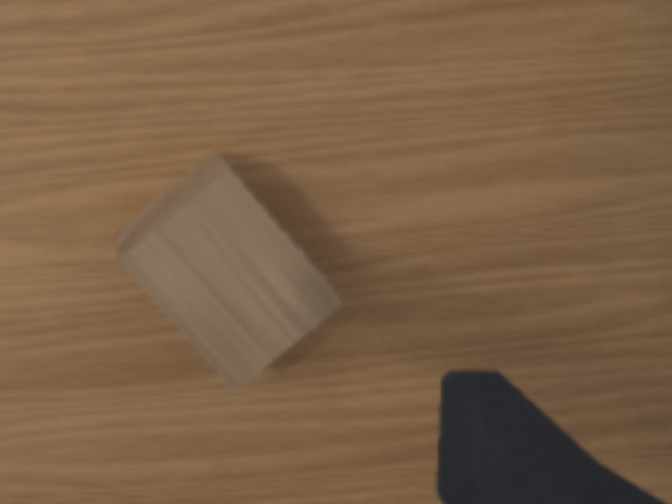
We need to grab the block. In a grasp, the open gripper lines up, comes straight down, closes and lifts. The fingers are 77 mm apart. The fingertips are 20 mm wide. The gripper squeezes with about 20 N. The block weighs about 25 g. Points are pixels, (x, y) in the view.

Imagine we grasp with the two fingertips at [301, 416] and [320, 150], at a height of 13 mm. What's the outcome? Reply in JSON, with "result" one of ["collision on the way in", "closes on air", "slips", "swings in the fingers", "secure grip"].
{"result": "slips"}
